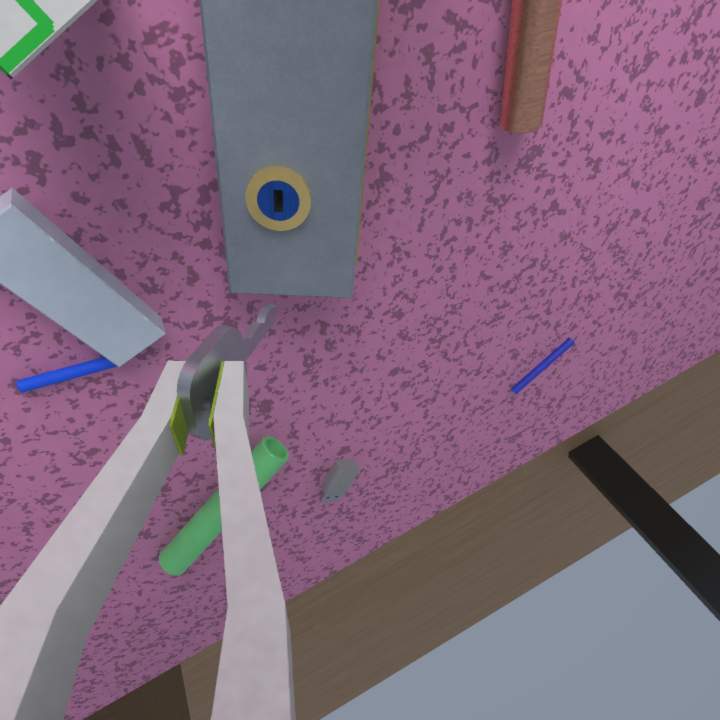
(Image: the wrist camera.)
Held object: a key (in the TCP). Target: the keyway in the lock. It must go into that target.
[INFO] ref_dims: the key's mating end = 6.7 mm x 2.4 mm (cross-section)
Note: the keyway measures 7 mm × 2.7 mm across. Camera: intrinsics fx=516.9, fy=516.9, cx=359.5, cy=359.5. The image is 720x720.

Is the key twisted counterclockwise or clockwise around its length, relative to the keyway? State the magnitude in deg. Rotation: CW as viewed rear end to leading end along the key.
2° counterclockwise

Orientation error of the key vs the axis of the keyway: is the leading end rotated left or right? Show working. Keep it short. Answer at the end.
Leading end at (274, 307)
30 mm back along its center line: (224, 371)
If it were straight, that would be at (264, 375)
The difference has a component of 40.6 px left
At about 3.97 px/mm, that's 40.6 / 3.97 = 10.2 mm
Its rear end leans asin(10.2 / 30) = 20° that way, so its leading end points right
So: Right

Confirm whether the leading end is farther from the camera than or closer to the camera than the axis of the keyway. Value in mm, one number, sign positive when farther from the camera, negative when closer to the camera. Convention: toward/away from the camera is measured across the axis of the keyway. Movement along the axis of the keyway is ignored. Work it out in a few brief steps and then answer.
Leading end at (274, 307), keyway at (278, 201)
Gap along the axis ≈ 20.3 mm
Pushed straight in, it lands at (279, 272)
Its miss has a component of 69.1 px farther from the camera
Scale that way ≈ 2.85 px/mm
Offset = 69.1 / 2.85 = 24.2 mm
So: 24.2

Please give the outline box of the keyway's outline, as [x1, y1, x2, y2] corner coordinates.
[273, 189, 283, 212]

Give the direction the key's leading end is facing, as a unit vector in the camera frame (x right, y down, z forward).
[0.31, -0.62, 0.72]

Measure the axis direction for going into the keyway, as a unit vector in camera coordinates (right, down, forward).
[-0.04, -0.66, 0.75]
